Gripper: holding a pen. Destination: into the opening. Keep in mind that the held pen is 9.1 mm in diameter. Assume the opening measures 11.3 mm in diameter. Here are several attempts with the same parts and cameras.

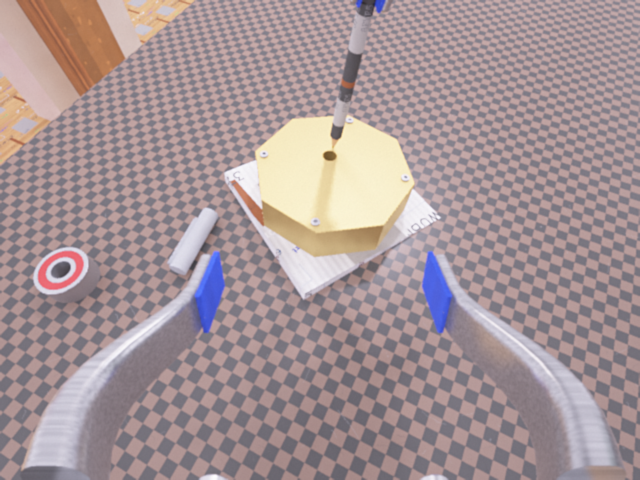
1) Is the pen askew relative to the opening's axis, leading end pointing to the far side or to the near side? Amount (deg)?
3 degrees to the far side
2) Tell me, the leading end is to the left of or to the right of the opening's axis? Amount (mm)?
1.8 mm right
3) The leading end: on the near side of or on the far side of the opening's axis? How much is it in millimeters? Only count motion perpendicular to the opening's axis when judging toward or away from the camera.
8.3 mm to the far side
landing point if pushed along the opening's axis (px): [332, 148]
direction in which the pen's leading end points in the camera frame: [-0.14, 0.49, 0.86]

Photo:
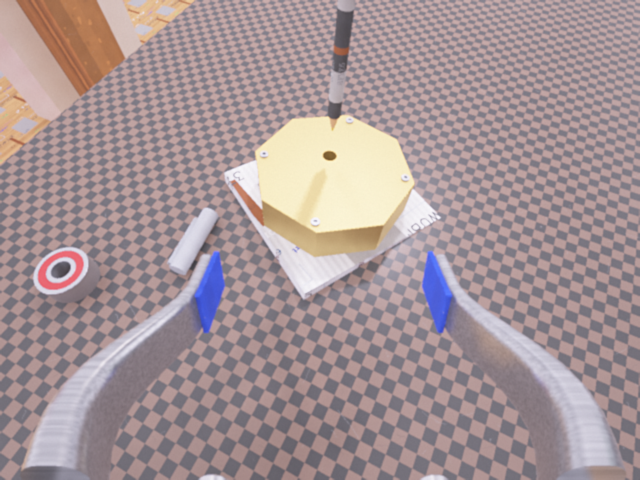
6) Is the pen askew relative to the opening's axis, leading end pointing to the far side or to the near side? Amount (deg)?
0 degrees
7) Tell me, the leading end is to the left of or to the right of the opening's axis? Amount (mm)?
0.0 mm
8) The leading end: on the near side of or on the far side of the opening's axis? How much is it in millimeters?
0.0 mm
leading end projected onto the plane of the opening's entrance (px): [329, 155]
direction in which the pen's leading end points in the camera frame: [-0.07, 0.53, 0.84]

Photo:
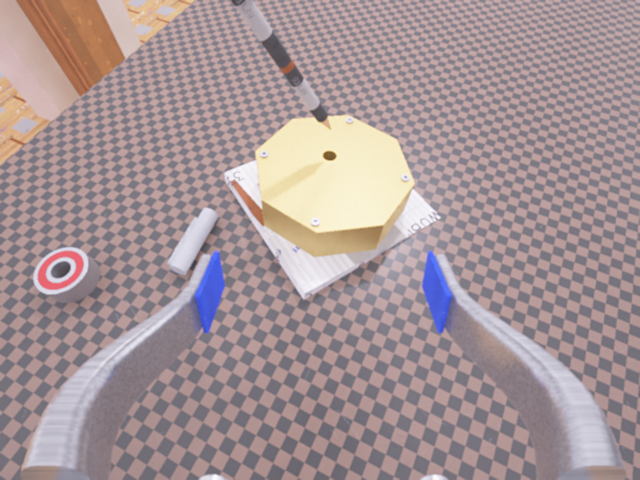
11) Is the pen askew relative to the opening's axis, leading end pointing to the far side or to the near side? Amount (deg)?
10 degrees to the far side
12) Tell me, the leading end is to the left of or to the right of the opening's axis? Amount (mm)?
1.2 mm left
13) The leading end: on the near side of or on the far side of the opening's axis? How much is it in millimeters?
5.0 mm to the far side
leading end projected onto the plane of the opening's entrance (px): [328, 150]
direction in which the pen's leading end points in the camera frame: [0.45, 0.39, 0.80]

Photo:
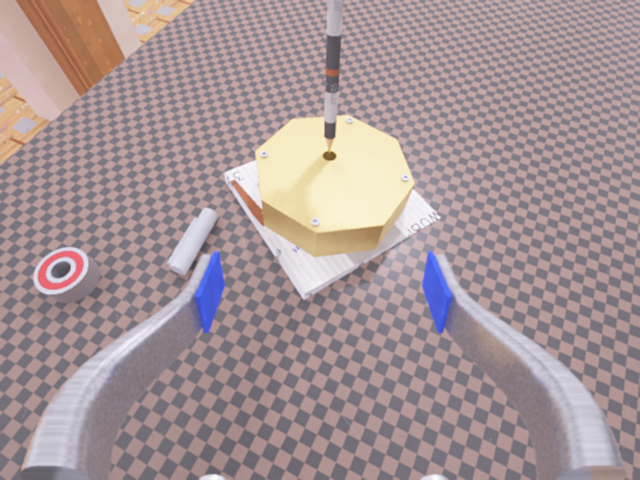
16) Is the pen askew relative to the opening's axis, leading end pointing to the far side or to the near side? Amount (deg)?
12 degrees to the near side
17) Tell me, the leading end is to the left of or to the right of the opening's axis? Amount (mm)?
0.7 mm left
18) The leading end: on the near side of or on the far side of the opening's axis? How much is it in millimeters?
2.3 mm to the far side
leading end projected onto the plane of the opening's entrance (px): [329, 153]
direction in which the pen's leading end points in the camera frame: [-0.03, 0.70, 0.72]
